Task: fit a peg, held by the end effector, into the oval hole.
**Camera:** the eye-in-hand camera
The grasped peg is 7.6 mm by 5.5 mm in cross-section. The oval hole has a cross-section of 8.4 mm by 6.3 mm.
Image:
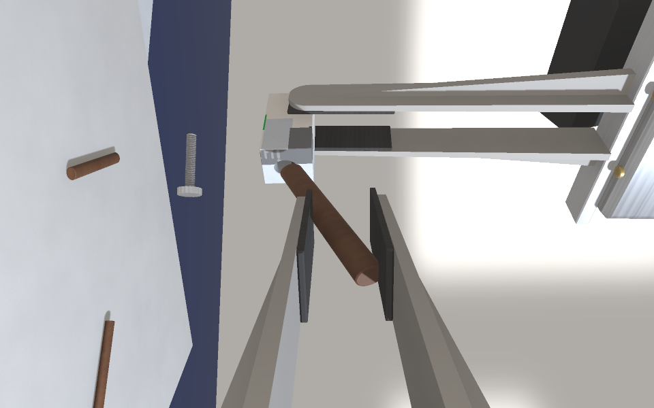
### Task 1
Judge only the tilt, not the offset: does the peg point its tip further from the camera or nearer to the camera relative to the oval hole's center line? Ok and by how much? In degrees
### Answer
15° further

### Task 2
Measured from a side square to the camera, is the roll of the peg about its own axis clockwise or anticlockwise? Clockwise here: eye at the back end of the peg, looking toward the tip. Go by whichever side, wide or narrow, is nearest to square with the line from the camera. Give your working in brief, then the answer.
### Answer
Across its tip, its midline runs from (280, 173) to (301, 168)
Square to the camera, that would run from (281, 178) to (300, 164)
So it's rolled about 27° clockwise
Final answer: Clockwise

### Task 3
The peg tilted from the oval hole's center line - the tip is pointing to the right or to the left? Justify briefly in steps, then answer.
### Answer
Tip at (290, 171)
50 mm back along its center line: (354, 255)
If it were straight, that would be at (280, 295)
The difference has a component of 68.5 px to the right
At about 4.03 px/mm, that's 68.5 / 4.03 = 17.0 mm
Its back end leans asin(17.0 / 50) = 20° that way, so its tip points to the left
Final answer: Left

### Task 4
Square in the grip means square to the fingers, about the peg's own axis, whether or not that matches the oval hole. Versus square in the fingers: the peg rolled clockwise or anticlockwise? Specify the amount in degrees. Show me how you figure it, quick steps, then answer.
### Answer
Across its tip, its midline runs from (280, 173) to (301, 168)
Square in the fingers, that would run from (280, 173) to (301, 169)
So it's rolled about 2° anticlockwise
Final answer: 2° anticlockwise

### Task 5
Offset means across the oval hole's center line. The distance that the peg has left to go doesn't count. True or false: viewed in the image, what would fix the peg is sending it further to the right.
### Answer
False

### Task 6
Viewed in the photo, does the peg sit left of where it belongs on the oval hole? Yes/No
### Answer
No

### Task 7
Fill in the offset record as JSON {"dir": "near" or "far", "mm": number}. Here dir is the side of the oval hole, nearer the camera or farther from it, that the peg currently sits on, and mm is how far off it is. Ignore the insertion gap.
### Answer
{"dir": "near", "mm": 6.5}

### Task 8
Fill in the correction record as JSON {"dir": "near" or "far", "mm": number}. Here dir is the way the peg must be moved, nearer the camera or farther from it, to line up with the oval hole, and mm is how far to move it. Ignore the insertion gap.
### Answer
{"dir": "far", "mm": 6.5}
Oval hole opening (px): (285, 167)
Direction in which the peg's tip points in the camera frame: [-0.37, -0.47, 0.80]
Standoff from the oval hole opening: 9.7 mm
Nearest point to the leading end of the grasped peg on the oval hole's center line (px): (283, 185)
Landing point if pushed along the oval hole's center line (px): (292, 153)
